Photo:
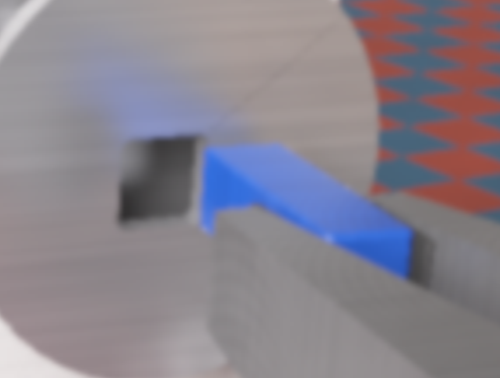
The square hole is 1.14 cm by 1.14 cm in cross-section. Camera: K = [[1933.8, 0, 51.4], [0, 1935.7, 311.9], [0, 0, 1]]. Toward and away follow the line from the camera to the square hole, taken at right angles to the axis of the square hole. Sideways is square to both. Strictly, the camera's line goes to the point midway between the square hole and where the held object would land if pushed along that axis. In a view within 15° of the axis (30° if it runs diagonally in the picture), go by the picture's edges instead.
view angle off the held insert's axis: 28 deg
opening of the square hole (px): [163, 182]
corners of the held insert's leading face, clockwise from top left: [207, 151], [274, 148], [269, 217], [203, 221]
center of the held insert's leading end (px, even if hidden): [239, 184]
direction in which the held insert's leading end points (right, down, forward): [-0.29, -0.34, 0.89]

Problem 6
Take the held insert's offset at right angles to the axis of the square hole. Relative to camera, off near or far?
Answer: Far
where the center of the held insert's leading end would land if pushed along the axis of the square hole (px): [231, 180]
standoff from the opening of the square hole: 1.9 mm

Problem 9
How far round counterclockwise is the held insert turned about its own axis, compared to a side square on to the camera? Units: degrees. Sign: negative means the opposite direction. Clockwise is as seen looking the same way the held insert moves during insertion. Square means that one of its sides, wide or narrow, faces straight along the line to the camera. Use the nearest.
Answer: +36

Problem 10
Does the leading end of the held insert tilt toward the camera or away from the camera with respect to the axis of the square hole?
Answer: away

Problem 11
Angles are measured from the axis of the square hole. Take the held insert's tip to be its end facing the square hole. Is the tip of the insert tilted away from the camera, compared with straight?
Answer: Yes

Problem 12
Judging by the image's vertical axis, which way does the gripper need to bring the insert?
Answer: Down
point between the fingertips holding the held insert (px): [298, 254]
